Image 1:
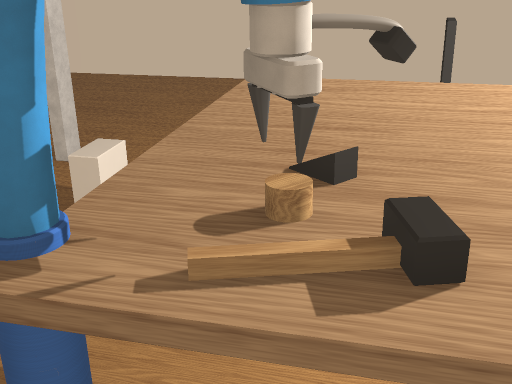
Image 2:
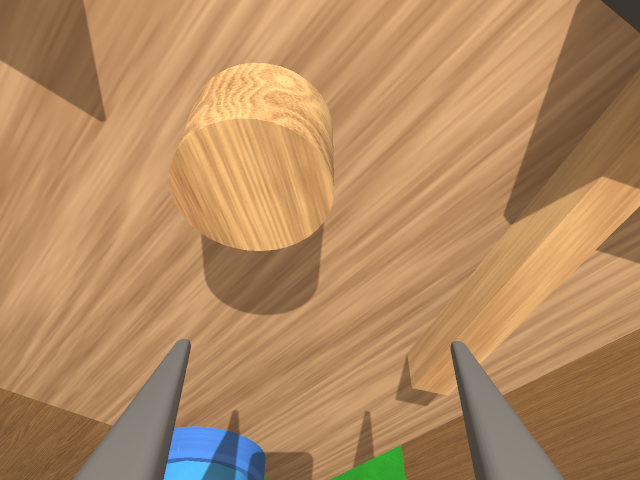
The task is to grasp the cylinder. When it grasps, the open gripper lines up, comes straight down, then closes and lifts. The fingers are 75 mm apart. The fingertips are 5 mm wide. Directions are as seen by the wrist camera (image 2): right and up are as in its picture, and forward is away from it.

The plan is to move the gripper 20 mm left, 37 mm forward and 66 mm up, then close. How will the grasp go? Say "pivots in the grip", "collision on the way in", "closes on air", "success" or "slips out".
success

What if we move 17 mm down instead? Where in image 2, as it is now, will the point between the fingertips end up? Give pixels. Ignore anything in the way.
[320, 401]
